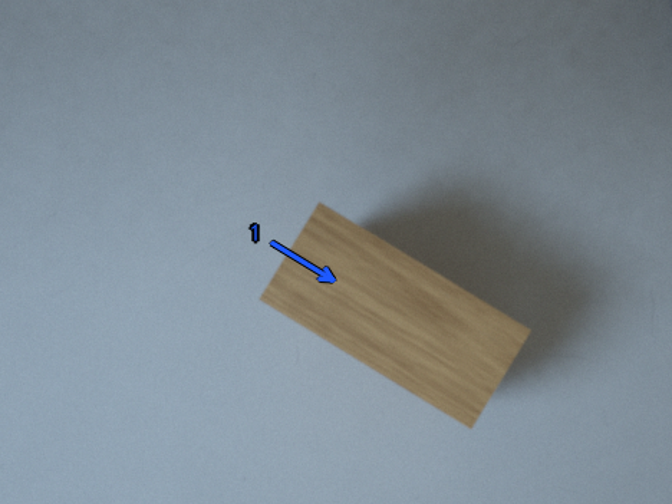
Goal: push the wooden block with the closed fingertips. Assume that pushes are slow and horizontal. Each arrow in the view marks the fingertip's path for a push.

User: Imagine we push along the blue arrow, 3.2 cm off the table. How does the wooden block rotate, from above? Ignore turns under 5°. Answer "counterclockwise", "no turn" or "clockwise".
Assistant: no turn
